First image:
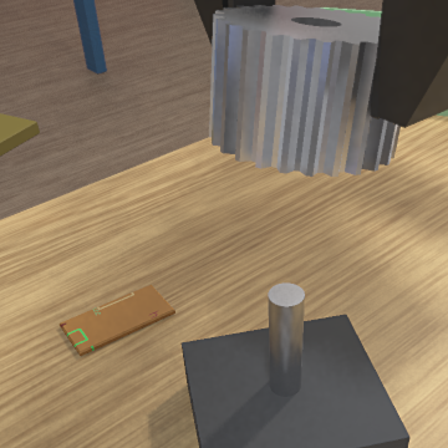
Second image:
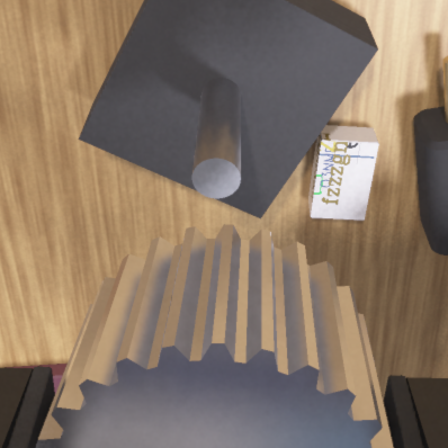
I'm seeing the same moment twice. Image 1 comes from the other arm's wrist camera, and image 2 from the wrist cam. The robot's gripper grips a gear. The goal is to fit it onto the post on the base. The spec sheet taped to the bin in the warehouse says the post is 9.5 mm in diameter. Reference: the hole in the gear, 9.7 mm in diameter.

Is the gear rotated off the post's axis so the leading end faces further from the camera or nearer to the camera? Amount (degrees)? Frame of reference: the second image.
9° further
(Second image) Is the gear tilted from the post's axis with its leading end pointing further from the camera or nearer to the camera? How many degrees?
9° further
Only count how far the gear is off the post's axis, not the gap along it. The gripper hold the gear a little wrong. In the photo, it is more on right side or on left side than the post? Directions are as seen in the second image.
Right side
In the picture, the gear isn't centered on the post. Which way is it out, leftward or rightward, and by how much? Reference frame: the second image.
Rightward, 2.7 mm
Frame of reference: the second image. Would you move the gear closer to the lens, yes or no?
No
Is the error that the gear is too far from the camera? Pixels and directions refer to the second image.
No
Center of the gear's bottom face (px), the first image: (301, 140)
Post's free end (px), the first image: (286, 294)
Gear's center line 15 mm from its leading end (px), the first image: (310, 67)
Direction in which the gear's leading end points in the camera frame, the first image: [-0.08, 0.83, 0.55]
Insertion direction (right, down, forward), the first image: [0.03, 0.76, 0.65]
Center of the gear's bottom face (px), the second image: (225, 349)
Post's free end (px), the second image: (216, 178)
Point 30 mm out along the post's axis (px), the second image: (209, 288)
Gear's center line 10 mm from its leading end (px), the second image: (221, 402)
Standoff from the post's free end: 43.4 mm
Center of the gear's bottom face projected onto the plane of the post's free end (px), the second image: (230, 173)
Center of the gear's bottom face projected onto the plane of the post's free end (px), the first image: (297, 297)
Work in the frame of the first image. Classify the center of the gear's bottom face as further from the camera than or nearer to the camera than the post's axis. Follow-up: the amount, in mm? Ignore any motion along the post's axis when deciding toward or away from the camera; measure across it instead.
1.0 mm nearer
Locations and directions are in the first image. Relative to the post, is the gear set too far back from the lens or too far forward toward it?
Too far forward toward the lens, 1.0 mm.
